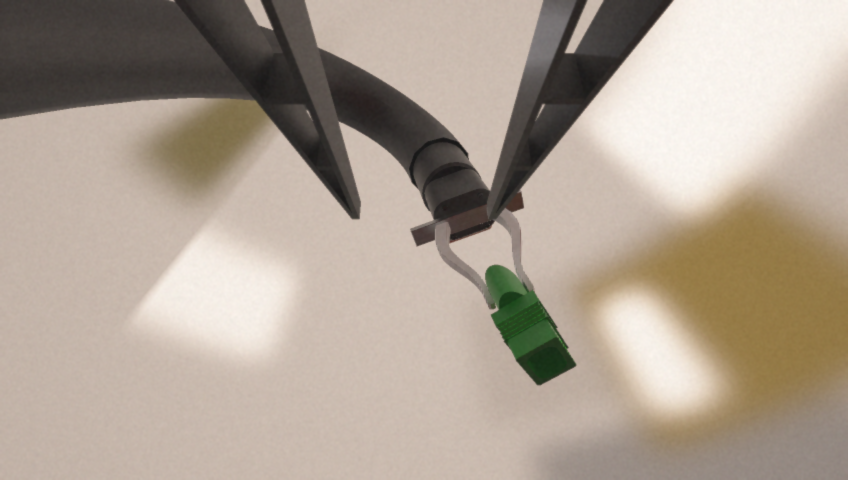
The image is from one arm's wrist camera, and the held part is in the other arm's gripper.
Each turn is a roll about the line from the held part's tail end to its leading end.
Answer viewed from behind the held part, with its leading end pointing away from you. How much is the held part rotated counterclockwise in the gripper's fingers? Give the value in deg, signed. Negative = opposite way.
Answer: -16.2

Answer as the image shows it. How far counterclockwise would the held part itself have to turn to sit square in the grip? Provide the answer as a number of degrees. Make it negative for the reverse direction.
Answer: -16.2
